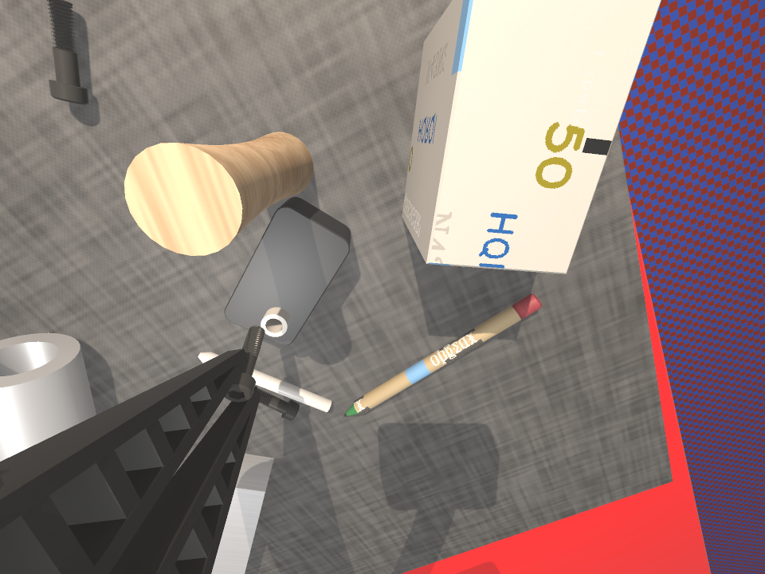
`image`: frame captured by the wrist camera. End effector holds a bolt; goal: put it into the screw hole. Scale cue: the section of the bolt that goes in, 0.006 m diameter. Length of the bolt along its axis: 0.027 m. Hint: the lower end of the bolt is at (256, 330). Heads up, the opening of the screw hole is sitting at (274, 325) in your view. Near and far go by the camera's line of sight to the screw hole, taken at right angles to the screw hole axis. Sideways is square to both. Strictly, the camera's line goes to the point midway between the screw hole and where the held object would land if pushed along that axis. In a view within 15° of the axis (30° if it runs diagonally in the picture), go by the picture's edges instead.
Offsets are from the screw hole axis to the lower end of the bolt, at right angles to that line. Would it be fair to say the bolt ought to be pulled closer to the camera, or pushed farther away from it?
pulled

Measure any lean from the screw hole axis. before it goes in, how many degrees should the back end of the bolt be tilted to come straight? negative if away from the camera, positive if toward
+13°

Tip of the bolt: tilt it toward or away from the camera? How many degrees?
Away, 13°

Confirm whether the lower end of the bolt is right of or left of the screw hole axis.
left

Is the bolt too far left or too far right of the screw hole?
left

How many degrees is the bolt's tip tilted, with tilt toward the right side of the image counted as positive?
-7°

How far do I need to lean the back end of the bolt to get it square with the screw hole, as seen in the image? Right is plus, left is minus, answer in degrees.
-7°

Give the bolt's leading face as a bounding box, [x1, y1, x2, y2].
[248, 325, 264, 336]

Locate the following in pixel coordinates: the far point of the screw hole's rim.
(270, 332)

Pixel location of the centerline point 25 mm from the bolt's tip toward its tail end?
(238, 387)

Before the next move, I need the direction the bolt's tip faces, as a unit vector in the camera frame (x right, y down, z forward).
[-0.06, -0.62, 0.78]

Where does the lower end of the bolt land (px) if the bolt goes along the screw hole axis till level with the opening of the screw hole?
(257, 329)

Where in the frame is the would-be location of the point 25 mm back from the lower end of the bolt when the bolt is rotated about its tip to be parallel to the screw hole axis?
(234, 373)
